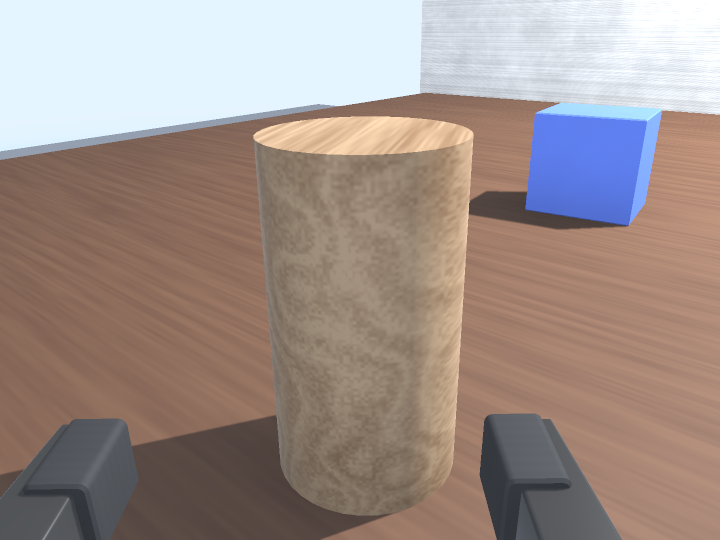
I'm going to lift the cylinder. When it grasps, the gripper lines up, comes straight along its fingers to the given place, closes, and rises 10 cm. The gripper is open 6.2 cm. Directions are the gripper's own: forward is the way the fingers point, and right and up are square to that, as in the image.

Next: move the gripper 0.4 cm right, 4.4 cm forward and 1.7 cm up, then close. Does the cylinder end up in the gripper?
No.

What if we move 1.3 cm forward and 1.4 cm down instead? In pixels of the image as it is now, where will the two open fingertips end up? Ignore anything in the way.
(167, 462) and (464, 458)

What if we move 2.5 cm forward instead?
(174, 373) and (458, 369)

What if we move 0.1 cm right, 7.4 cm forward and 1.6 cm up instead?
(221, 231) and (439, 228)

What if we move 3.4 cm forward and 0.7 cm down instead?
(189, 379) and (451, 375)

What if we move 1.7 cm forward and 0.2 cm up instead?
(161, 384) and (465, 381)

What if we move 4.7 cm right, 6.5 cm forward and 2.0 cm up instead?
(383, 226) and (614, 223)
